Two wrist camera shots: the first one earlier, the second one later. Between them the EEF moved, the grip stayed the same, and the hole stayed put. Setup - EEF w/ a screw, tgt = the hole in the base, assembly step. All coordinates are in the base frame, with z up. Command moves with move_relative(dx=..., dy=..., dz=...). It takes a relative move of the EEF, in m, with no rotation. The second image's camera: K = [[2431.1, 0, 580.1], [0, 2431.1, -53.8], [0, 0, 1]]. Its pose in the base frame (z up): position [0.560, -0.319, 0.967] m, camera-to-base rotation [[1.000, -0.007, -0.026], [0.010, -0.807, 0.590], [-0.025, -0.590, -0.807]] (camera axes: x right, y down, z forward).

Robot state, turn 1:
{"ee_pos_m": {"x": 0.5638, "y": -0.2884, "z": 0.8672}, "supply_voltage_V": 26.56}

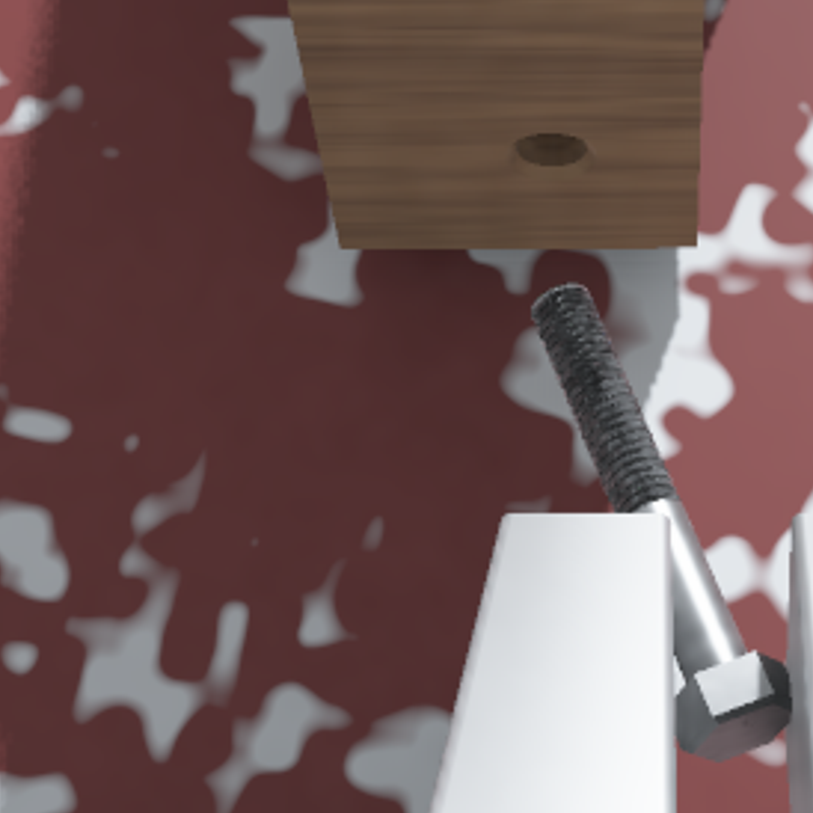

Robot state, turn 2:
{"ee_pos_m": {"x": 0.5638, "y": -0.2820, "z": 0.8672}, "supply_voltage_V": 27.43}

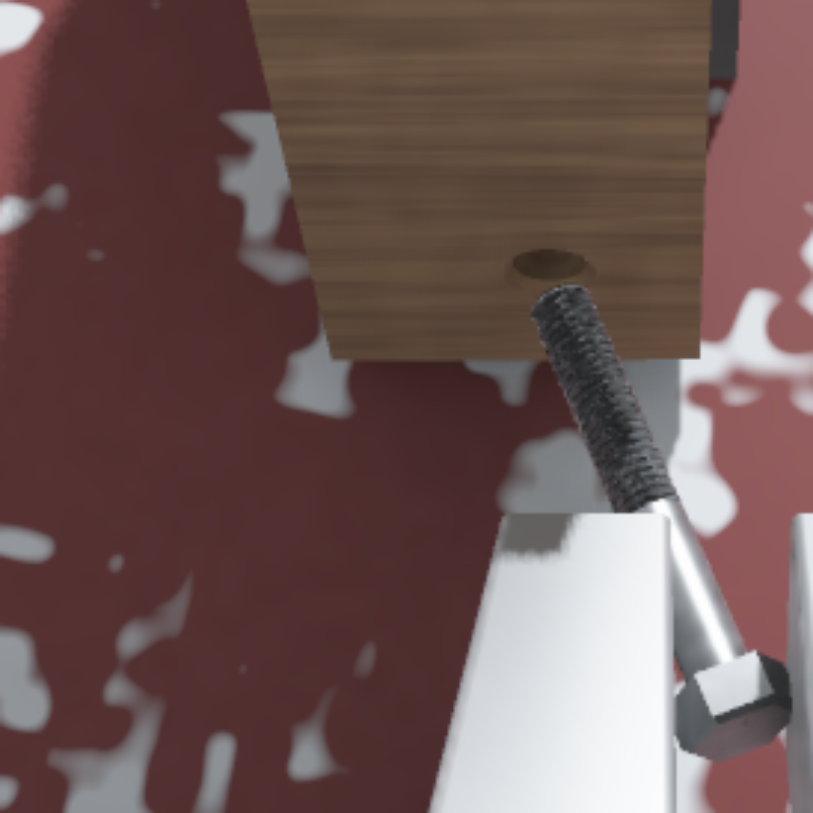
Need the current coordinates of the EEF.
{"x": 0.5638, "y": -0.2820, "z": 0.8672}
